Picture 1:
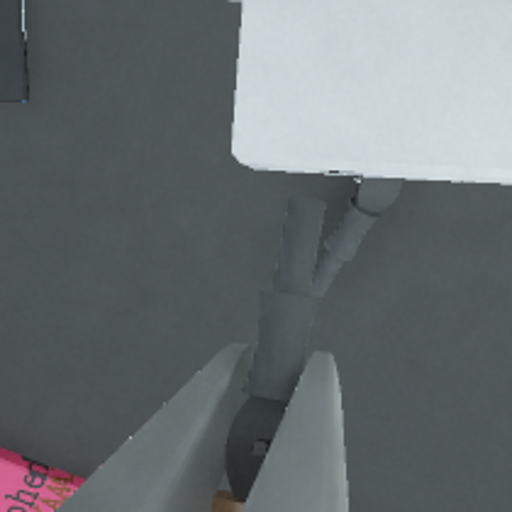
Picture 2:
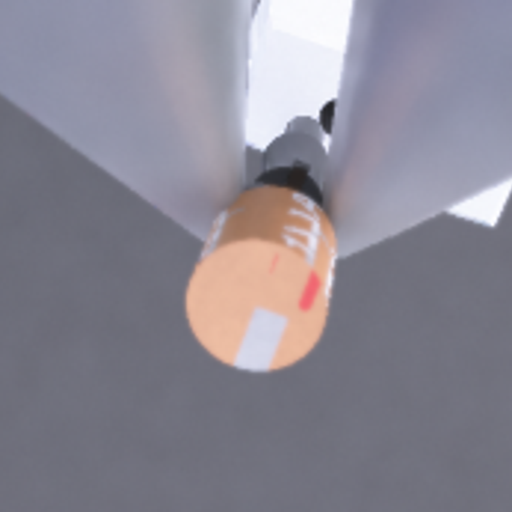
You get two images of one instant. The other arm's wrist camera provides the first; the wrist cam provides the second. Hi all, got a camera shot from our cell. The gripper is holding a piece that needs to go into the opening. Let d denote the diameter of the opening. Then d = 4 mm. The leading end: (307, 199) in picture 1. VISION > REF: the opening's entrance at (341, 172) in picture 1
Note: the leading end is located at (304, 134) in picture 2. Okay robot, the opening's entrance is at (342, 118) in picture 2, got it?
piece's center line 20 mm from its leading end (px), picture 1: (270, 409)
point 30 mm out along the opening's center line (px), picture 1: (325, 489)
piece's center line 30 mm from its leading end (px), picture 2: (270, 253)
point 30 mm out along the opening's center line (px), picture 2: (344, 295)
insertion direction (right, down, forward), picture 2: [0.00, -0.47, 0.88]
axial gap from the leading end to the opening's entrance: 2.7 mm
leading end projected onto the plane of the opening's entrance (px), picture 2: (304, 121)
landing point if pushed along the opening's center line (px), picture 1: (309, 171)
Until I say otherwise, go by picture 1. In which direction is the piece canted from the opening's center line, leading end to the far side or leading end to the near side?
far side
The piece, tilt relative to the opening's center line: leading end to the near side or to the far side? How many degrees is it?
far side, 7.6°
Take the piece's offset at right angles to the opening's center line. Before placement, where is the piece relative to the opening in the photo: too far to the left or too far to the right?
It's too far to the left.
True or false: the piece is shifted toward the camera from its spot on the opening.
False
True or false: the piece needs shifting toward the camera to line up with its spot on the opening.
True
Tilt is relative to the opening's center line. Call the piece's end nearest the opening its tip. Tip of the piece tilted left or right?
Right
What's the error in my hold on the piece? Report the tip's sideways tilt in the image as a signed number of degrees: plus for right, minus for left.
6.8°
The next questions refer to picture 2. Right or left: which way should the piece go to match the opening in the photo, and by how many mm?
Right, 3.4 mm
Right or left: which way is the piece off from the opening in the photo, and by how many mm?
Left, 3.4 mm
